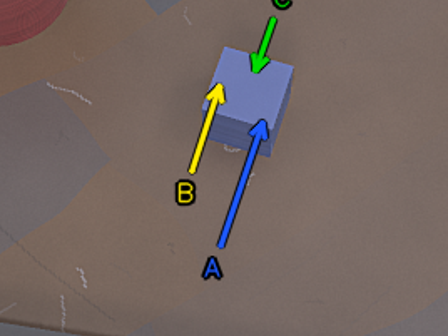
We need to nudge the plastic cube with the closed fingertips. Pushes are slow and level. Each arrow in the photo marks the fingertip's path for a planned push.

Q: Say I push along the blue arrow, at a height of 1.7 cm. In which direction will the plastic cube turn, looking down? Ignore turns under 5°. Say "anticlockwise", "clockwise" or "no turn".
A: anticlockwise
